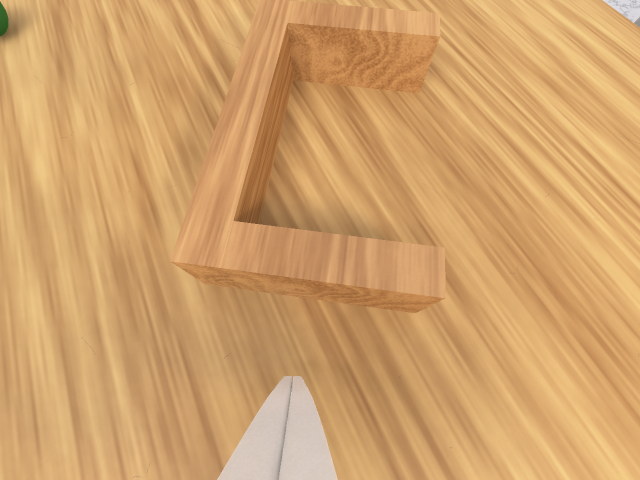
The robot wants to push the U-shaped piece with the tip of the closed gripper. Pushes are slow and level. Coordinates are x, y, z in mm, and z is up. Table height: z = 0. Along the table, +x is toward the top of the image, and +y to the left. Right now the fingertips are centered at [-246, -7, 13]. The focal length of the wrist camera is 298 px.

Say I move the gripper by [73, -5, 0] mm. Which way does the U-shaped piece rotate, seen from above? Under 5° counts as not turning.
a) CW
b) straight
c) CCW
b
